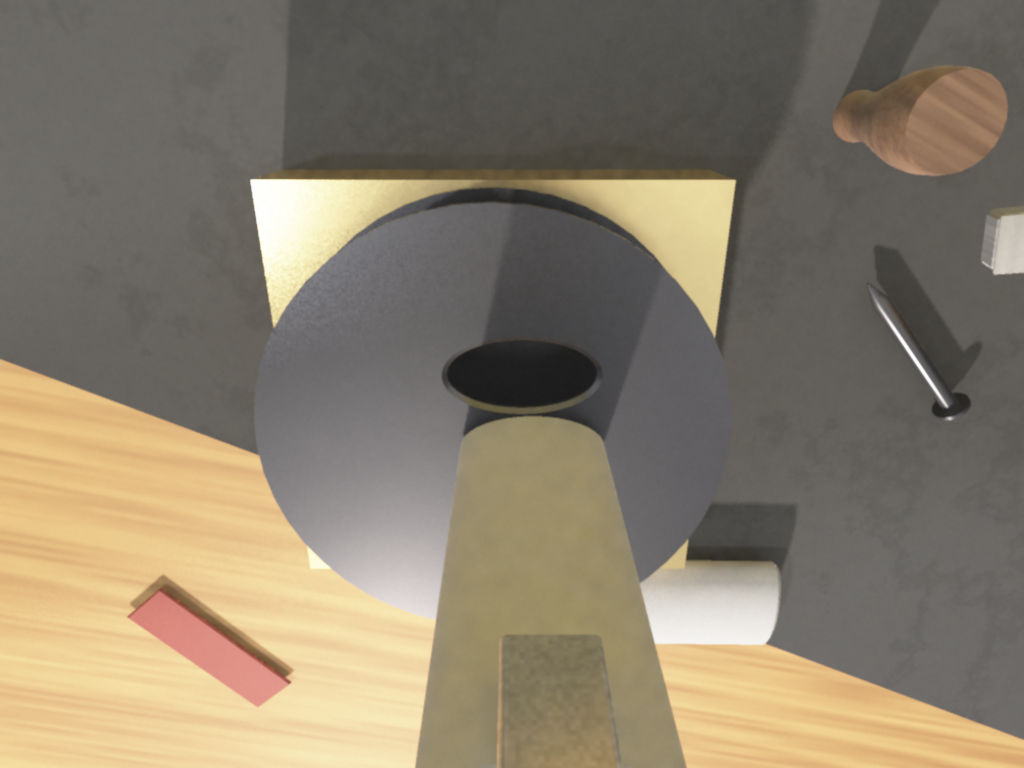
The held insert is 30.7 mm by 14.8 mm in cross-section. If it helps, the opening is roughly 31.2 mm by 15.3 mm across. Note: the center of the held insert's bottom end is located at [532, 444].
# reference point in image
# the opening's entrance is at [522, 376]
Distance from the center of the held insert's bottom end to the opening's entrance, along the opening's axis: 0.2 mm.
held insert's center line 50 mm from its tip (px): [541, 613]
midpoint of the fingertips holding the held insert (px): [547, 723]
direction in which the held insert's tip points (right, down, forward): [0.00, -0.41, 0.91]
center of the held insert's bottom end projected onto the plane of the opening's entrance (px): [532, 444]
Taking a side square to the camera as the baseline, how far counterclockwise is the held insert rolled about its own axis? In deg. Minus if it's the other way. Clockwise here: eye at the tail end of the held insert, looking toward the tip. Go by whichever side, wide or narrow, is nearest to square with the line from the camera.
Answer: -4
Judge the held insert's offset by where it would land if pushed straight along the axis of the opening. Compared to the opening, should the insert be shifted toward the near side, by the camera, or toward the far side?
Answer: Toward the near side, 16 mm.
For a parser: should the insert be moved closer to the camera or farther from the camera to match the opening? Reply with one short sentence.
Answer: It should be moved closer to the camera.
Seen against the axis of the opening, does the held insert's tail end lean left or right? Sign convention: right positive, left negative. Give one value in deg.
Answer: 0
